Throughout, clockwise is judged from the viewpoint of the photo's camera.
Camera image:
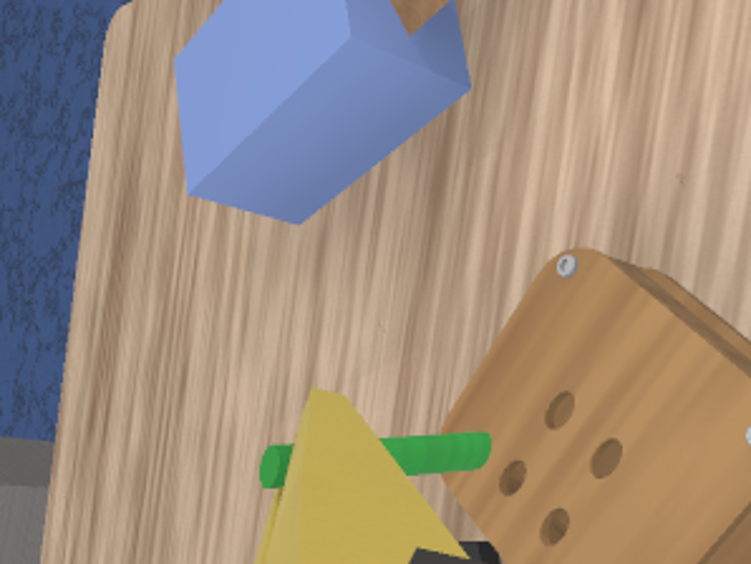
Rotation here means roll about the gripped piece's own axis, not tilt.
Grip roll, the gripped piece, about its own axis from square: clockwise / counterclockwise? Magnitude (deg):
4° clockwise
